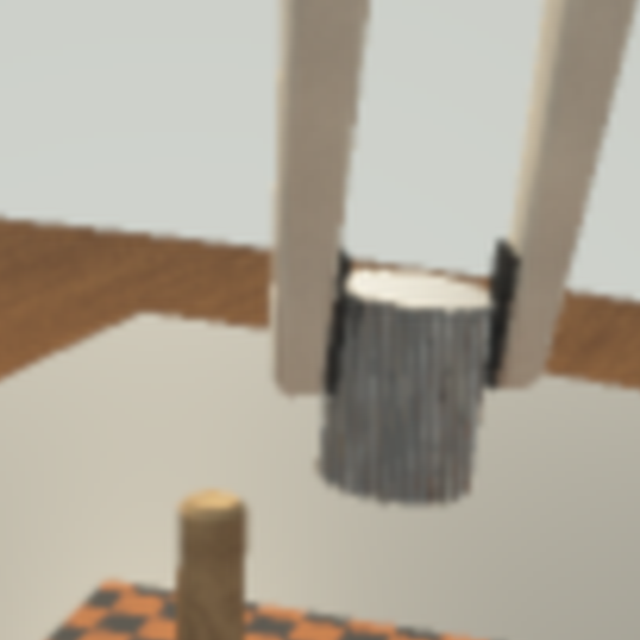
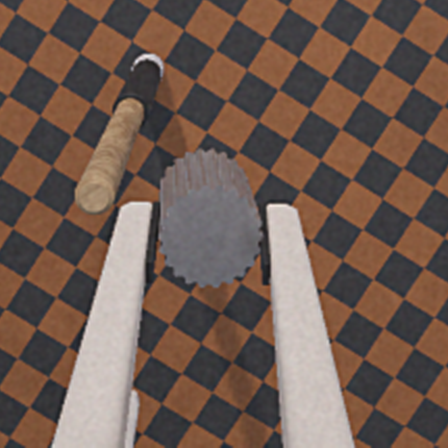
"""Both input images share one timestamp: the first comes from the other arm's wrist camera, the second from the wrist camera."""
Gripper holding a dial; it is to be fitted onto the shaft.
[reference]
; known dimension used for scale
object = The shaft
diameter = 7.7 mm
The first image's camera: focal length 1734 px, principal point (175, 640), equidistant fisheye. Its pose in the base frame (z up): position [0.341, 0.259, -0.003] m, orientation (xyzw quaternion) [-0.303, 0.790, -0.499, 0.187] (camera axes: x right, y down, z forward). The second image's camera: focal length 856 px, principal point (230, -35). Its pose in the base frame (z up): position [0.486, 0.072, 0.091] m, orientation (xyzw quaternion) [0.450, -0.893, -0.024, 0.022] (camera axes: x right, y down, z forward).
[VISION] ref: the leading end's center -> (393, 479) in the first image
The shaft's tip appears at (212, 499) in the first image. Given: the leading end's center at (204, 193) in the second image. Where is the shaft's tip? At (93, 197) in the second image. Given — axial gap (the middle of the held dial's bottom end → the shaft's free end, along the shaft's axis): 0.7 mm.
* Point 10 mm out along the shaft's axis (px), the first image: (214, 413)
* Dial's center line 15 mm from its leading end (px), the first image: (408, 351)
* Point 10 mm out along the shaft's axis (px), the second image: (85, 215)
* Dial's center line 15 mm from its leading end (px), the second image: (208, 221)
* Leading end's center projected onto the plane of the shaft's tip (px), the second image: (204, 192)
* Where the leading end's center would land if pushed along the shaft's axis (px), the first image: (393, 484)

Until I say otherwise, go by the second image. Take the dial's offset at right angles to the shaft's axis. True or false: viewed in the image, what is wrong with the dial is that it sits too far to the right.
True

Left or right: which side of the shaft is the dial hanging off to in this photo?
right

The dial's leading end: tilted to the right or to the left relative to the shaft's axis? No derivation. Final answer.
Left

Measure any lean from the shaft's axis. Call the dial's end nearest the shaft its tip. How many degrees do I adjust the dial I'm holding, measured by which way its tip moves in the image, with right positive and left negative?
3°

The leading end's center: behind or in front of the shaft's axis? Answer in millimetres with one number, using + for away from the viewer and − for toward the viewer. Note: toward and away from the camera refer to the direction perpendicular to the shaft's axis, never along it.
-5.8

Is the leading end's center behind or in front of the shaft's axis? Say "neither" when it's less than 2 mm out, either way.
In front

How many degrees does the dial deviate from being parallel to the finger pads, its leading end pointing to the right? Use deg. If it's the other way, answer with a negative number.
-4

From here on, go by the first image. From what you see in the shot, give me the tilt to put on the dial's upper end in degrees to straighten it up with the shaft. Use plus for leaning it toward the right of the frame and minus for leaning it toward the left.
-3°

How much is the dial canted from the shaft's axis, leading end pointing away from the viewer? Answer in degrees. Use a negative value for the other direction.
-1
